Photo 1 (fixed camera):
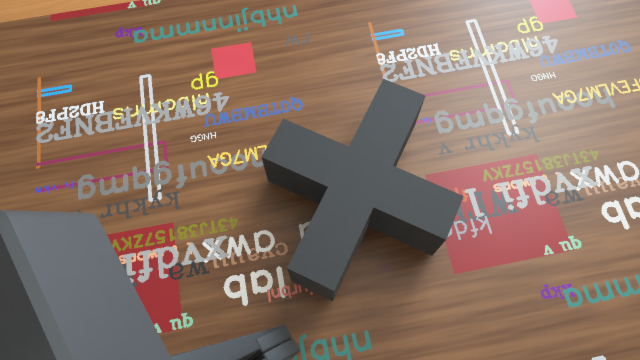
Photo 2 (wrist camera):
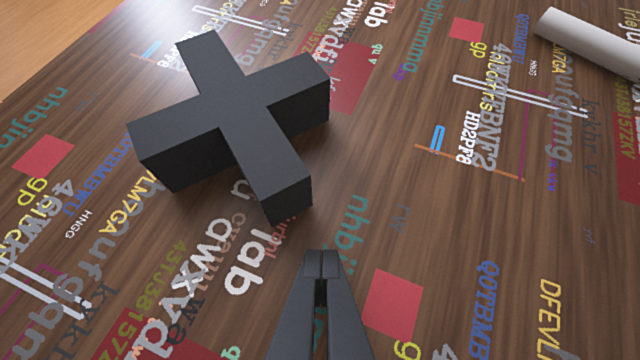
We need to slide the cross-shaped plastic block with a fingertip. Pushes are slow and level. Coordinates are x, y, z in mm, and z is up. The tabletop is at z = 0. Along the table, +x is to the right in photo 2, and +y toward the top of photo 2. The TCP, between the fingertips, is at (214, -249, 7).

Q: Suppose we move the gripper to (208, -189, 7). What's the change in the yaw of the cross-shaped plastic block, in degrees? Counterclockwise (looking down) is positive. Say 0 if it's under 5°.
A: 24

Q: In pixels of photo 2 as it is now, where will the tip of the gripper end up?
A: (308, 143)

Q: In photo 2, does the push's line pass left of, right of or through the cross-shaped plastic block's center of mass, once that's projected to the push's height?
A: Right of it

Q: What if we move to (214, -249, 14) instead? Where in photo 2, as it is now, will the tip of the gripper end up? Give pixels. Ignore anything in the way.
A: (321, 258)
